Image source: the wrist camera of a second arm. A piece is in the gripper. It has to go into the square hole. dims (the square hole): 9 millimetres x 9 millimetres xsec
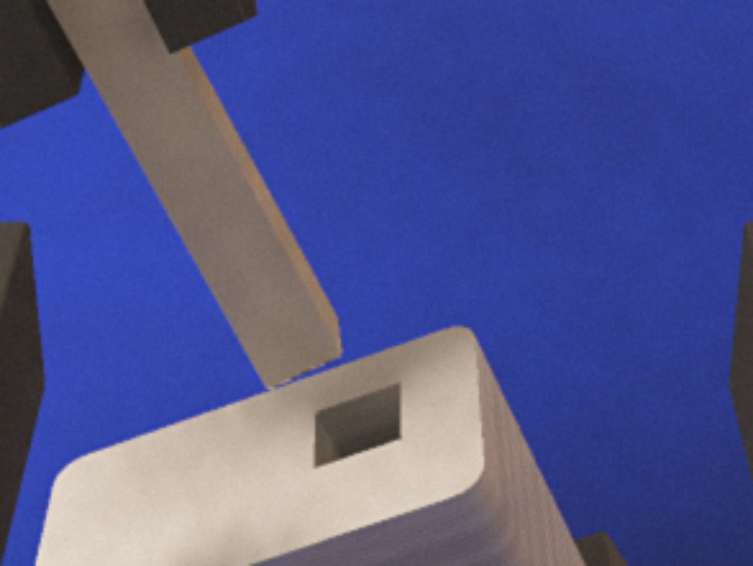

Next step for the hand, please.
Tilt the piece's rear end 6° toward the viewer, pivoting on its tip. Twist it 7° clockwise, as seen from its rear end. Shift the piece 1.4 mm to the right and 3.7 mm toward the viewer. Then push it straight in.

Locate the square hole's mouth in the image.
[357, 425]

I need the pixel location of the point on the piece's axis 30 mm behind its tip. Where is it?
[158, 92]

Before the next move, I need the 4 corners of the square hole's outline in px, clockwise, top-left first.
[315, 411], [400, 382], [401, 438], [313, 469]

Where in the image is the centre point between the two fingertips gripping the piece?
[128, 46]

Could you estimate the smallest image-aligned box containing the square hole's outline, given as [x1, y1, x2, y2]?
[313, 382, 401, 469]

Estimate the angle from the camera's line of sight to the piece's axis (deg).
66°

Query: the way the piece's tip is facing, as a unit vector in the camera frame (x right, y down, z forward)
[0.43, 0.84, 0.32]

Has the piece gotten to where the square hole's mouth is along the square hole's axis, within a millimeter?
No

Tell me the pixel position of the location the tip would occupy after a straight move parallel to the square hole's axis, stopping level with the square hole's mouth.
[335, 413]

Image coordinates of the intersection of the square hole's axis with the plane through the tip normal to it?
[326, 366]

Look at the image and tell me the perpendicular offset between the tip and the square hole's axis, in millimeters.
3.9 mm
